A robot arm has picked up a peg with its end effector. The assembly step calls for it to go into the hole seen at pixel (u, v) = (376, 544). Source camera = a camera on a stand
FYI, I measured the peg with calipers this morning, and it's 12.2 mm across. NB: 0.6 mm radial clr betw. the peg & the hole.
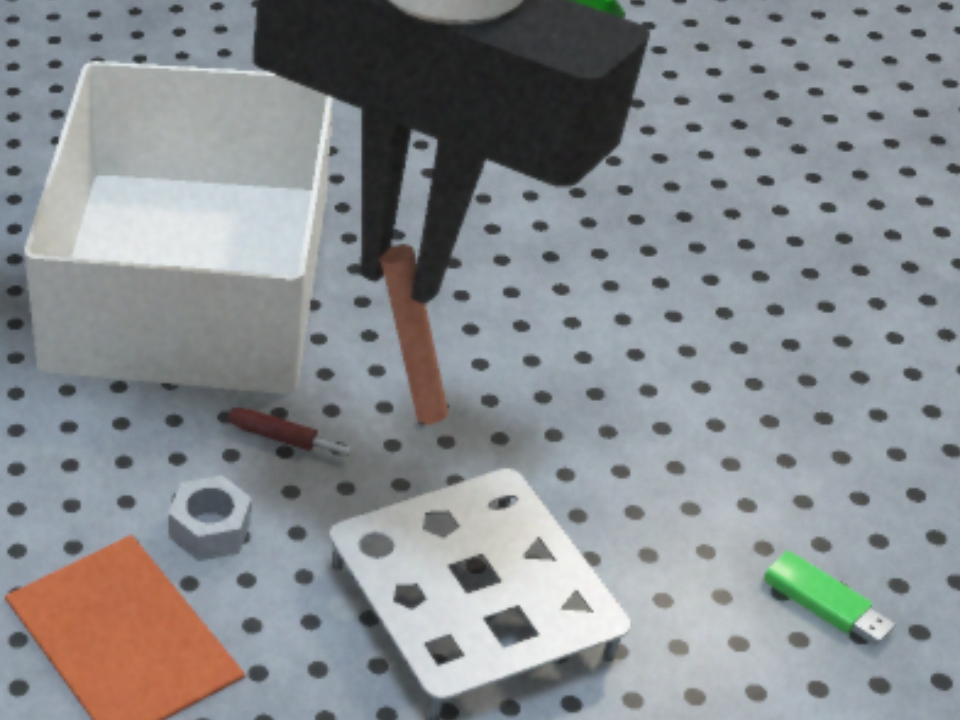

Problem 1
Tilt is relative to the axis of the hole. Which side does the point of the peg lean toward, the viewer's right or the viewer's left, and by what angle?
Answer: The viewer's right, 17°

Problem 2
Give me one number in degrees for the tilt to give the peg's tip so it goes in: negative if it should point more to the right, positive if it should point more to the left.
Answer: +17°

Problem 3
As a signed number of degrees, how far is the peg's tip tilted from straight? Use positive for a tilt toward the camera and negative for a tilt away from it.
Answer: +8°

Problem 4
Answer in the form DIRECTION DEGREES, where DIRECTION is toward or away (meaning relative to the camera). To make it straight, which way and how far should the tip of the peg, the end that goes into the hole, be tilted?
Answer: away 8

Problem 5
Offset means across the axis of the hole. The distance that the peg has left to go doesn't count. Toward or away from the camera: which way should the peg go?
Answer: Toward the camera

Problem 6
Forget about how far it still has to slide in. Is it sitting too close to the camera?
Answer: No

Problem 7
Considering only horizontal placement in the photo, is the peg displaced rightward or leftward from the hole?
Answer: It's displaced rightward.
